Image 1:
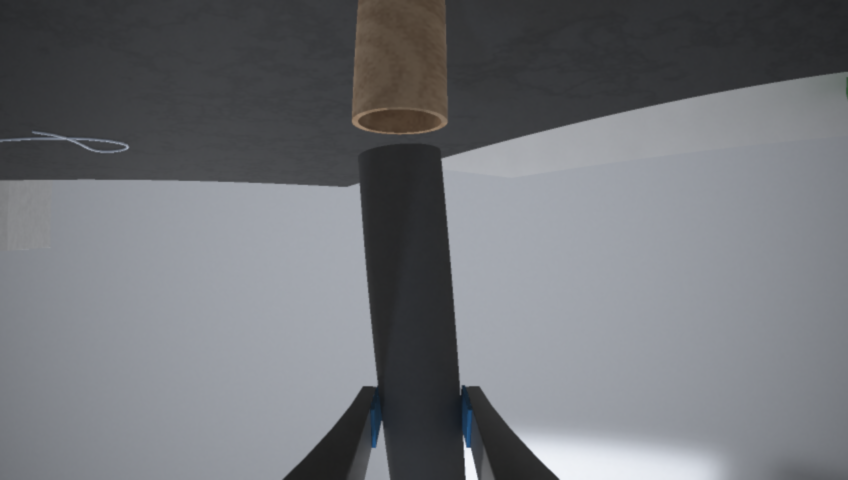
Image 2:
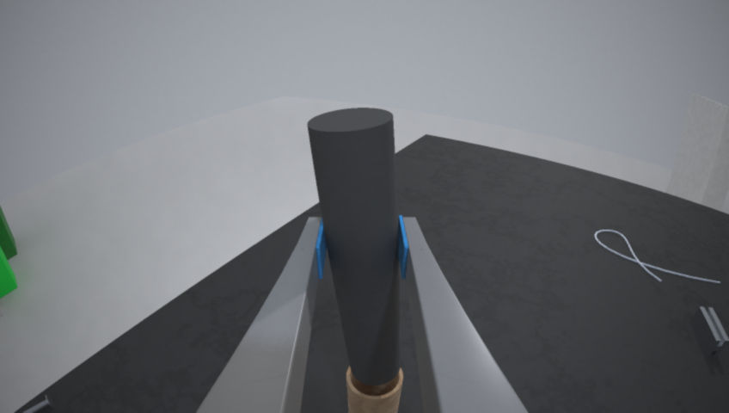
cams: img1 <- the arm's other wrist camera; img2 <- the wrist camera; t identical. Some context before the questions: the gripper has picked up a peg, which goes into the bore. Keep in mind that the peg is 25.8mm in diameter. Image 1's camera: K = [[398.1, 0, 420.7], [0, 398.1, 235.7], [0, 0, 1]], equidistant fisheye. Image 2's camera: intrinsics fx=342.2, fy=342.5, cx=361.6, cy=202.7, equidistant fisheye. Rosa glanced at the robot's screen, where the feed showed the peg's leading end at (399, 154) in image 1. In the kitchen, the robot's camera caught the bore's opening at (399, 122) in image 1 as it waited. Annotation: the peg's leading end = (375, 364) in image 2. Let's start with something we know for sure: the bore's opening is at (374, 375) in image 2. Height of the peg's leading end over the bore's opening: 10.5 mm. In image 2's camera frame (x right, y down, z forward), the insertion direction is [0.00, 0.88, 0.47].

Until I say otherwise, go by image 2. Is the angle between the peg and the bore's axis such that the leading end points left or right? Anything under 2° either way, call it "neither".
Right

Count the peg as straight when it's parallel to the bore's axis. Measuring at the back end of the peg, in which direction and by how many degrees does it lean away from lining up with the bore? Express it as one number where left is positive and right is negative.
+5°

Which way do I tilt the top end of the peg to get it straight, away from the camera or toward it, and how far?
Away from the camera, 2 degrees

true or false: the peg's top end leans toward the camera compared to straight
true

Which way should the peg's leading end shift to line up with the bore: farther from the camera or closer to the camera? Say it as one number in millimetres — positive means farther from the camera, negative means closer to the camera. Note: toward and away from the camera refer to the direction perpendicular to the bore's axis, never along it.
0
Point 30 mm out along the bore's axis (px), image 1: (399, 217)
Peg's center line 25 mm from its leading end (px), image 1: (405, 234)
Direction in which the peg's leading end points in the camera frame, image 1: [-0.08, -1.00, 0.03]
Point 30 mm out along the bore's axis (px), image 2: (376, 341)
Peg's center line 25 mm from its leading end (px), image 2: (372, 335)
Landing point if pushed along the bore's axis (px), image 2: (374, 375)
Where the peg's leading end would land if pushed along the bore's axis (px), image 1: (399, 122)
